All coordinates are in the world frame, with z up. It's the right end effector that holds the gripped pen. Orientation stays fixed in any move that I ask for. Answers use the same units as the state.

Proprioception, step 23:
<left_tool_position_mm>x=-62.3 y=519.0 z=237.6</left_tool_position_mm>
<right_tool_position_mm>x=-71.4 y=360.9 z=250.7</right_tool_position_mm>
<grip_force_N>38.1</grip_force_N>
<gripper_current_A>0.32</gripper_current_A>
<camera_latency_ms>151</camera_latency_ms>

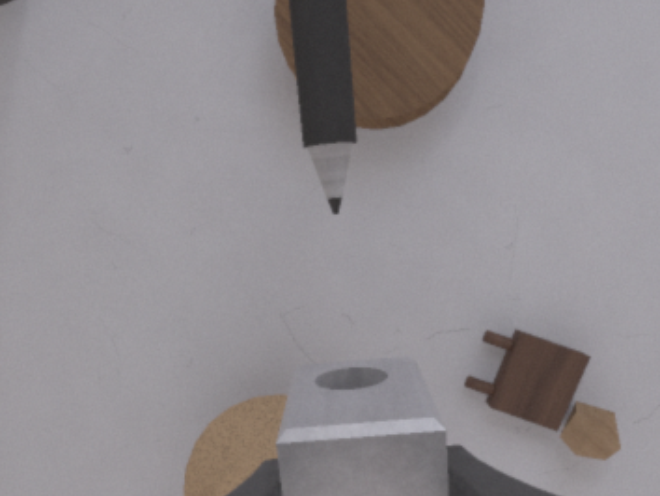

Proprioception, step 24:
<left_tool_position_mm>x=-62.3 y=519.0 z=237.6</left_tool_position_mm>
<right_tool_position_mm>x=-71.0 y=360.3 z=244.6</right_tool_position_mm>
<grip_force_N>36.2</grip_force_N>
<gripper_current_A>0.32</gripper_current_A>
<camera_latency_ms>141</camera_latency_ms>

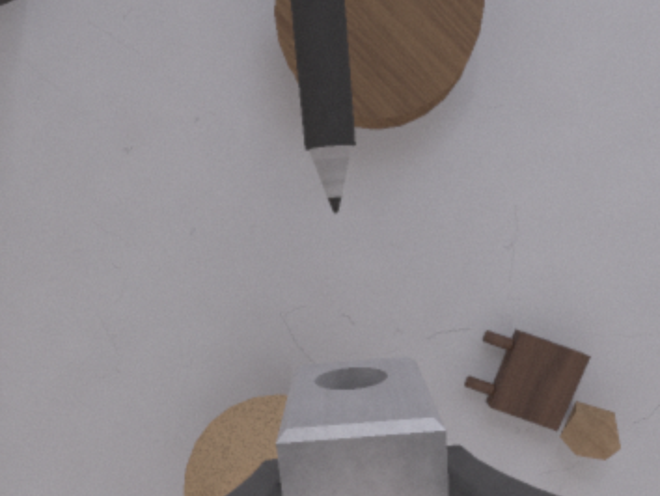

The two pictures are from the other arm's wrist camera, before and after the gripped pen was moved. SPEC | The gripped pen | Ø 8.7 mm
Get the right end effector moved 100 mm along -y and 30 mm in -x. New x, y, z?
x=-101.0 y=260.3 z=244.6
